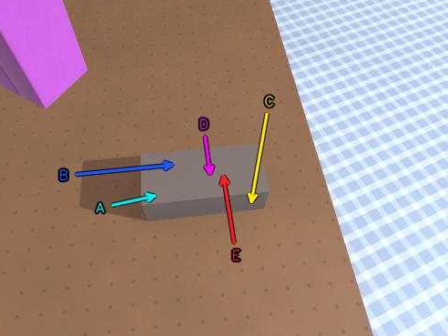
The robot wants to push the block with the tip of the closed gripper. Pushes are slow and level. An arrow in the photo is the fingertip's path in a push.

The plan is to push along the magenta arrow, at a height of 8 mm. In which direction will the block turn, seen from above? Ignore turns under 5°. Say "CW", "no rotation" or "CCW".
CW
